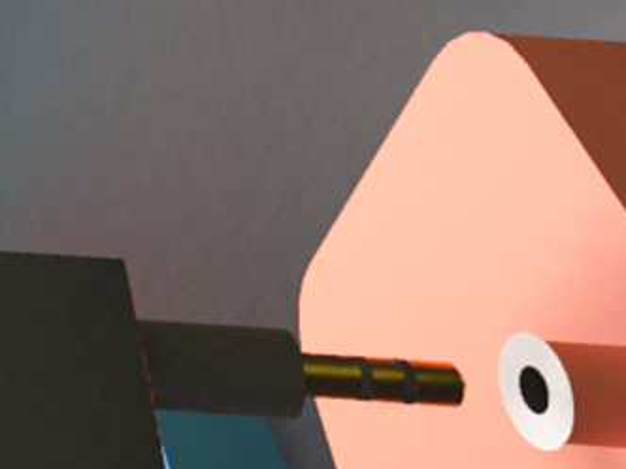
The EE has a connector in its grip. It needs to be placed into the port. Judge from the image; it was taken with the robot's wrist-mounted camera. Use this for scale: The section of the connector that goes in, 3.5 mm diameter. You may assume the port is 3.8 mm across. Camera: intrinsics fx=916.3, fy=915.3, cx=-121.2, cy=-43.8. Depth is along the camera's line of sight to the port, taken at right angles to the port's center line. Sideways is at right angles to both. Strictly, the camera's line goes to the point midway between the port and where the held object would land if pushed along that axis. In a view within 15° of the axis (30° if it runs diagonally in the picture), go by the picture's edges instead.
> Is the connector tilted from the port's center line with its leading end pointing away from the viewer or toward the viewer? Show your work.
Leading end at [458, 385]
20 mm back along its center line: [216, 368]
If it were straight, that would be at [219, 368]
The difference has a component of 3.1 px away from the viewer
At about 4.09 px/mm, that's 3.1 / 4.09 = 0.8 mm
Its back end leans asin(0.8 / 20) = 2° that way, so its leading end points toward the viewer
=> toward

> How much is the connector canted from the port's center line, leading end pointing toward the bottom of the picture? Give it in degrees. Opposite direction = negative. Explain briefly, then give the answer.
Leading end at [458, 385]
20 mm back along its center line: [216, 368]
If it were straight, that would be at [219, 368]
The difference has a component of 0.2 px toward the bottom of the picture
At about 12.91 px/mm, that's 0.2 / 12.91 = 0.0 mm
Its back end leans asin(0.0 / 20) = 0° that way
=> 0

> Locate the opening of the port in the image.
[534, 390]

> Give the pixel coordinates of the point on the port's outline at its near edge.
[549, 391]

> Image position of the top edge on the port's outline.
[529, 365]

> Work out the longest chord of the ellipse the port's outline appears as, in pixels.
51 px

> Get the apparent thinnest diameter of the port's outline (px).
28 px

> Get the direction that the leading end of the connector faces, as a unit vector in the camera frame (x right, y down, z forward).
[1.00, 0.05, -0.05]

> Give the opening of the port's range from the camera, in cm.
10.1 cm

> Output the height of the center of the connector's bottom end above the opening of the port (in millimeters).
6.4 mm

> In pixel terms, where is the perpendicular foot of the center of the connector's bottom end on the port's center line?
[457, 384]

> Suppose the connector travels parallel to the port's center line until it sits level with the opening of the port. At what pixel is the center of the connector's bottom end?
[535, 390]
